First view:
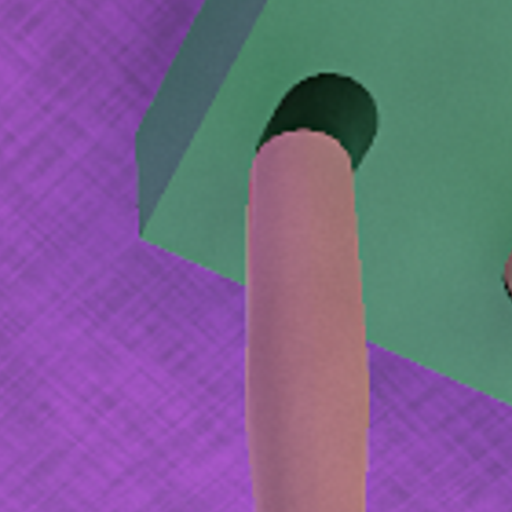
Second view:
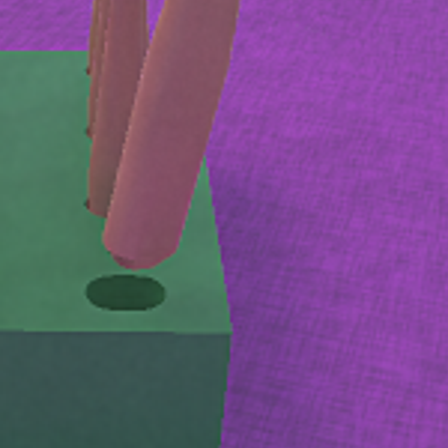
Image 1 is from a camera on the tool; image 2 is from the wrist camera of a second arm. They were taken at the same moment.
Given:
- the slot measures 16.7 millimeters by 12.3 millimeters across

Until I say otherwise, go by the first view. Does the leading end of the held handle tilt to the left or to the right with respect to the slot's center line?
Right

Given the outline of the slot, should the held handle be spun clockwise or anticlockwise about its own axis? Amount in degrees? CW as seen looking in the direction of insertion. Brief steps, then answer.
Across its leading end, its midline runs from [268, 172] to [328, 174]
Matched to the slot, that would run from [272, 161] to [324, 185]
So it's rolled about 25° anticlockwise
Answer: Clockwise, 25°

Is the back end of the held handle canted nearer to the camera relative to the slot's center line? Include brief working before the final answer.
Leading end at [298, 173]
50 mm back along its center line: [308, 457]
If it were straight, that would be at [355, 381]
The difference has a component of 64.2 px further from the camera
At about 9.7 px/mm, that's 64.2 / 9.7 = 6.6 mm
Its back end leans asin(6.6 / 50) = 8° that way, so its leading end points nearer to the camera
Answer: No

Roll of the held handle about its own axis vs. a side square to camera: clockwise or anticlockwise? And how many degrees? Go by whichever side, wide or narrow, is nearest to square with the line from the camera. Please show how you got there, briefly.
Across its leading end, its midline runs from [268, 172] to [328, 174]
Square to the camera, that would run from [268, 174] to [328, 171]
So it's rolled about 6° clockwise
Answer: Clockwise, 6°

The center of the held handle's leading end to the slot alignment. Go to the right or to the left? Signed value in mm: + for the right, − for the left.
+3.0
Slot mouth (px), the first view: [316, 139]
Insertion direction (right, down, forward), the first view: [0.03, -0.50, 0.87]
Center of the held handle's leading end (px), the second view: [135, 259]
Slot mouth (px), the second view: [125, 292]
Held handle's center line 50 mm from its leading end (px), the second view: [197, 24]
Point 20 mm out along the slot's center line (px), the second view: [128, 209]
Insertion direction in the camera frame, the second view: [0.04, 0.79, 0.61]
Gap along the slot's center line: 10.1 mm
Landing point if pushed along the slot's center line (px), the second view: [133, 300]
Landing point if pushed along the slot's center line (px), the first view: [290, 142]
